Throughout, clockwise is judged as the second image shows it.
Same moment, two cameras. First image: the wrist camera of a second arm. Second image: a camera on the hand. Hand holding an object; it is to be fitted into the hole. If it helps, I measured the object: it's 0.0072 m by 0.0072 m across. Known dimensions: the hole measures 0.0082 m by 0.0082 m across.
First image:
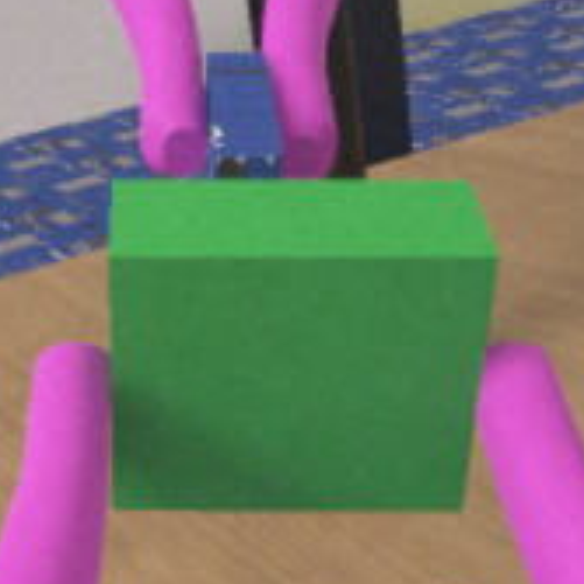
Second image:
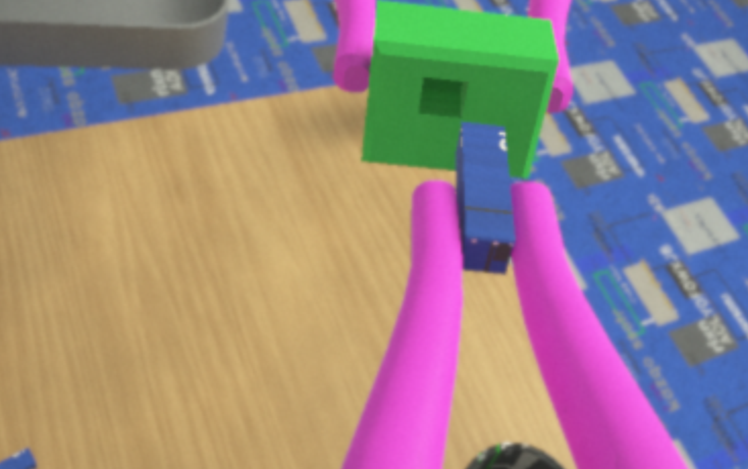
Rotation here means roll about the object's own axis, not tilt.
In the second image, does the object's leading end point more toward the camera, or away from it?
away
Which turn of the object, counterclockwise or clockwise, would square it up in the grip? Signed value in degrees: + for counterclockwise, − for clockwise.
+6
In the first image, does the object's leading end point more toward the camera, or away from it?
toward
